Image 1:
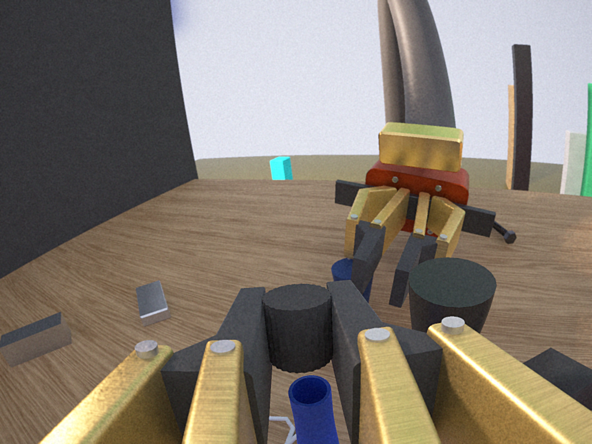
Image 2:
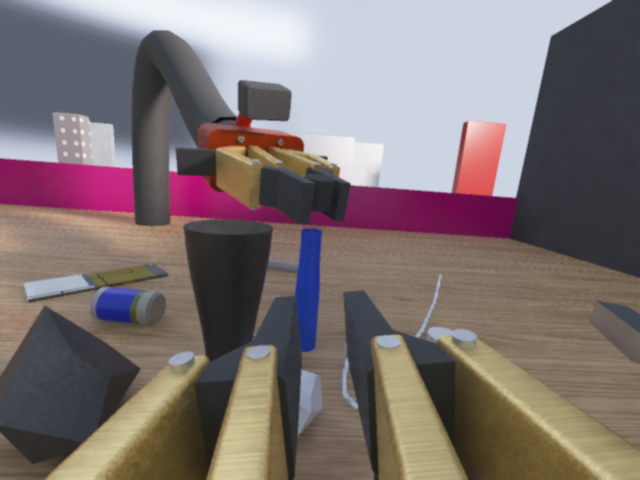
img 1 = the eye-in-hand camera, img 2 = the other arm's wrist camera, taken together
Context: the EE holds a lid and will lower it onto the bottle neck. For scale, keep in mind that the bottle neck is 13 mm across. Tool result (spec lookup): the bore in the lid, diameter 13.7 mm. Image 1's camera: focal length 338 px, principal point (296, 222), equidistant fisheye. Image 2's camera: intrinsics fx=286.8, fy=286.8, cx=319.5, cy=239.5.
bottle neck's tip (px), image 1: (309, 390)
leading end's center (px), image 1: (301, 355)
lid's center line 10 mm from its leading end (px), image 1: (298, 323)
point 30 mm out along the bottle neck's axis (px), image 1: (297, 314)
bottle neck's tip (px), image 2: (311, 230)
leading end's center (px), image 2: (315, 207)
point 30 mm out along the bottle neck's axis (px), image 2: (315, 180)
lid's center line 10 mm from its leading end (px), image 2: (318, 191)
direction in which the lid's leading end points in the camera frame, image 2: [-0.14, 0.90, 0.41]
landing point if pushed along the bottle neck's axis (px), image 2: (314, 230)
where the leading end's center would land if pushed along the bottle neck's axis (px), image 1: (306, 387)

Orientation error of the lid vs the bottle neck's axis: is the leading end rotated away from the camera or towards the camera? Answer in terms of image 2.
away

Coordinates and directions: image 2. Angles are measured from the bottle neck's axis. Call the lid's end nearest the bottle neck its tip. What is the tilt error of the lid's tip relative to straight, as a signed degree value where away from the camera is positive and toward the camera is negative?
+12°

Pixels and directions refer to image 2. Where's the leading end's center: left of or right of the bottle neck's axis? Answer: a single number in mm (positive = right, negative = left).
1.4

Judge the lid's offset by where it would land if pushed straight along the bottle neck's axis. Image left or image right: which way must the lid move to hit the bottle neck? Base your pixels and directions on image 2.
Image left

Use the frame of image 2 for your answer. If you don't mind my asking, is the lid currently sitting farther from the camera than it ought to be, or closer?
closer

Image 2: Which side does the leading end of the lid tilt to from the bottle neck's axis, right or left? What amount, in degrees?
4° left
